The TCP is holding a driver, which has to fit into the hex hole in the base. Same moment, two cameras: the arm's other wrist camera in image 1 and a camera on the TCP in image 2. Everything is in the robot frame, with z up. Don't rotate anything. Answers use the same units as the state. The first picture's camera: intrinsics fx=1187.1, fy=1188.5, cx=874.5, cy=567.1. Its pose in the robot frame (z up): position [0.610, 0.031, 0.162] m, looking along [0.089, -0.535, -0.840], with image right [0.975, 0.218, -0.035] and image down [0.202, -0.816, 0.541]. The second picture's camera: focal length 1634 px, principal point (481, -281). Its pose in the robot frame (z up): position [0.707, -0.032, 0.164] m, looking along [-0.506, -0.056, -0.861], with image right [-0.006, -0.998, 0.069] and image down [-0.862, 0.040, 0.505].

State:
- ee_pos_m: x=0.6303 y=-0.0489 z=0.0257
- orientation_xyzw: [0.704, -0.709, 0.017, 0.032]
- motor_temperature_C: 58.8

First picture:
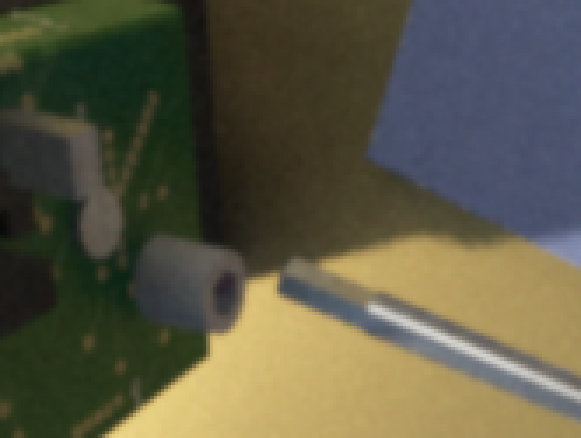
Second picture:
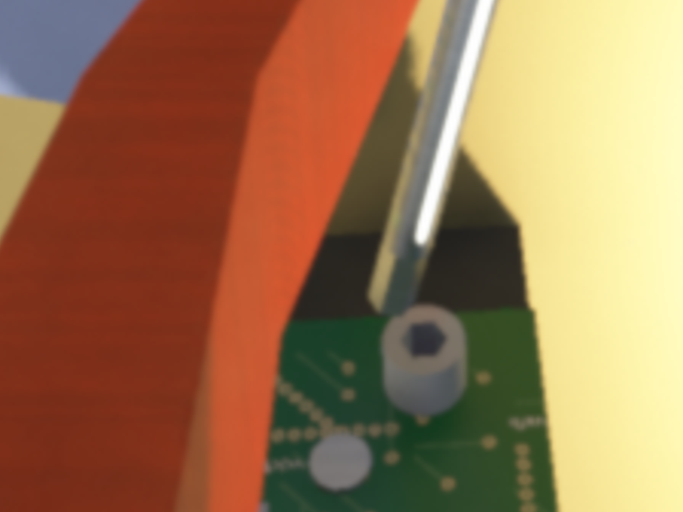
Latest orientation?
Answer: [0.704, -0.709, 0.017, 0.032]
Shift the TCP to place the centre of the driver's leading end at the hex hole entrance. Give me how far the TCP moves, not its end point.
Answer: x=-0.0070 y=-0.0037 z=0.0001
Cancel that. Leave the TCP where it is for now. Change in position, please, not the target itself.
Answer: x=0.0000 y=0.0000 z=0.0000
